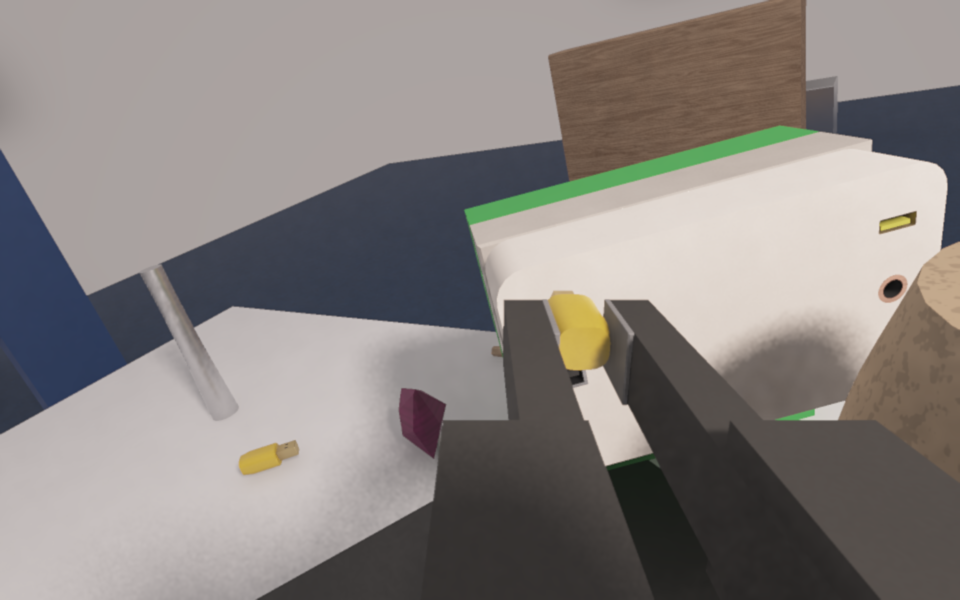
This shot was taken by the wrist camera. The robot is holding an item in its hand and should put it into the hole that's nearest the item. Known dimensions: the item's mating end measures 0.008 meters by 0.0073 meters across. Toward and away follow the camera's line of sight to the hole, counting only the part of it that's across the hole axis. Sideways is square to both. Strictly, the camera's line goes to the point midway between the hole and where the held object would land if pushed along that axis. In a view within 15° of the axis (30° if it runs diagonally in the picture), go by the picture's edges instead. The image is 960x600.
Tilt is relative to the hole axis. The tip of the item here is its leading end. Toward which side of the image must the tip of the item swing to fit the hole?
Left
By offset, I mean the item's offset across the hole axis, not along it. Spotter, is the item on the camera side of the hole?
Yes
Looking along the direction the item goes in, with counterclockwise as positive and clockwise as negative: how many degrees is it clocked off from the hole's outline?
-14°
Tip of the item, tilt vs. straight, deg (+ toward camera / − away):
-7°
